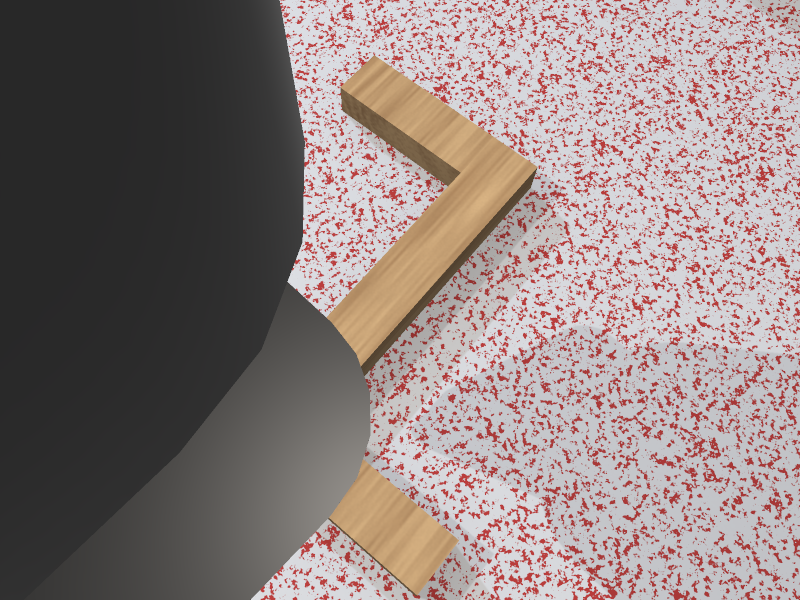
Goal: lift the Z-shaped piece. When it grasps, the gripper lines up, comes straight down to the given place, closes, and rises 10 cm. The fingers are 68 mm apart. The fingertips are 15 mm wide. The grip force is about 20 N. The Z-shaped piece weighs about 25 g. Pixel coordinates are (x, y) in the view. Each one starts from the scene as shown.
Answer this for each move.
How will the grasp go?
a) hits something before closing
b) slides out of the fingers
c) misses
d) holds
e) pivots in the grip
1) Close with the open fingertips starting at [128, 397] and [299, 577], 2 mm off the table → c
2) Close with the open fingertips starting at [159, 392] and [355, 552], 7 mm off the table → a
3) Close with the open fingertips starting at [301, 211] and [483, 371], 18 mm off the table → c
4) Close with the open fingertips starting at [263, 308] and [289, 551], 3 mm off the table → b
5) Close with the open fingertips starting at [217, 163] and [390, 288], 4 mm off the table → a
